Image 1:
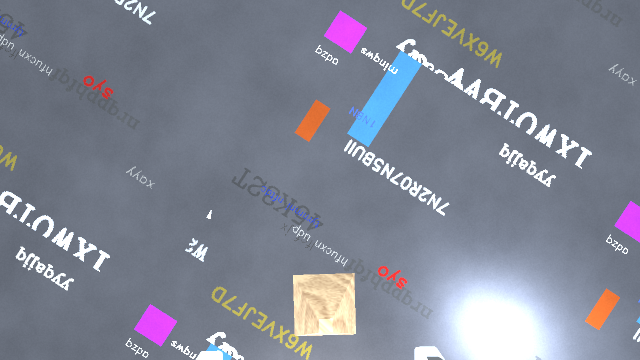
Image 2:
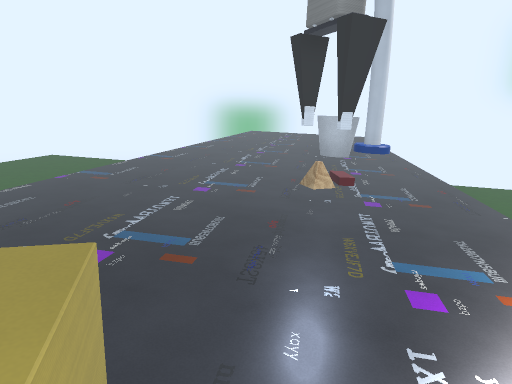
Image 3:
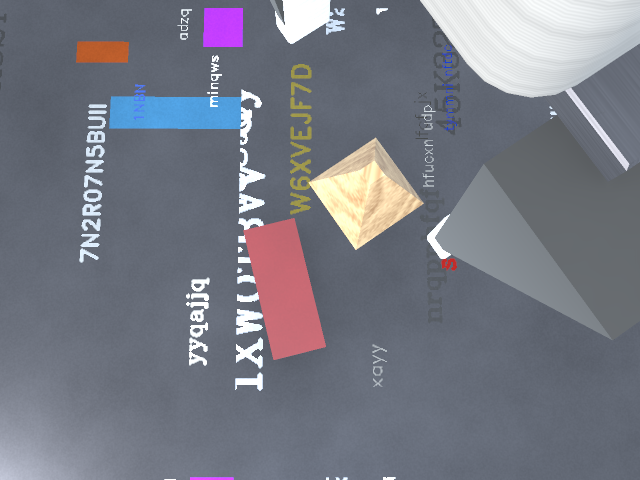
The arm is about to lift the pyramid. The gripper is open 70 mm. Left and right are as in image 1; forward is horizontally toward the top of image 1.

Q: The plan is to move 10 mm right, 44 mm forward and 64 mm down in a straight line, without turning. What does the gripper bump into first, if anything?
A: Nothing
